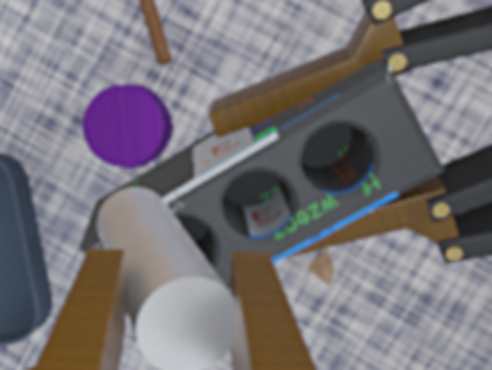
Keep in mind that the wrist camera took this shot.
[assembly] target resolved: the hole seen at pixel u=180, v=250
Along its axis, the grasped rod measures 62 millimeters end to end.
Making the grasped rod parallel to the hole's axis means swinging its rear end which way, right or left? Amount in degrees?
left, 13 deg

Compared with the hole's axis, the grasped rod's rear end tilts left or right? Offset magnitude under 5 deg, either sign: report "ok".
right

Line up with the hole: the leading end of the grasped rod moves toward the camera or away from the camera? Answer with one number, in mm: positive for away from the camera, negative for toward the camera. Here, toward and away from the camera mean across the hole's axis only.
12

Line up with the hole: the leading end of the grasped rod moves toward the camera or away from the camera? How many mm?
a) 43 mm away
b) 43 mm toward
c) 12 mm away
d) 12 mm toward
c

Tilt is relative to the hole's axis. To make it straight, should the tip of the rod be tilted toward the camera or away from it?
The tip should be tilted 3° toward the camera.

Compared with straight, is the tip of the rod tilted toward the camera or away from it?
The tip is tilted 3° away from the camera.

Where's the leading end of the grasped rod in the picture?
(133, 222)

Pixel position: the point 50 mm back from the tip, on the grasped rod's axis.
(174, 299)

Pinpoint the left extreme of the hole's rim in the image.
(145, 247)

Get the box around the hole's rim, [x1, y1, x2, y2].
[146, 217, 215, 282]

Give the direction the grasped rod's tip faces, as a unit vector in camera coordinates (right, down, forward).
[-0.20, -0.27, 0.94]

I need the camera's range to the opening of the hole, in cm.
20.8 cm

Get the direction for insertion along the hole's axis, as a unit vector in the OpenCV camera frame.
[0.03, -0.31, 0.95]

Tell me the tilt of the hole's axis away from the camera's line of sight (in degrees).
22 deg

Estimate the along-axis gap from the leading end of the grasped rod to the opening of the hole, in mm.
14 mm

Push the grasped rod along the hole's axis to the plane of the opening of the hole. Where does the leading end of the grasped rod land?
(137, 205)

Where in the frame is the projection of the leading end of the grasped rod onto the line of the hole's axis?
(180, 270)

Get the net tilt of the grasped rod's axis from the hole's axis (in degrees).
13 deg
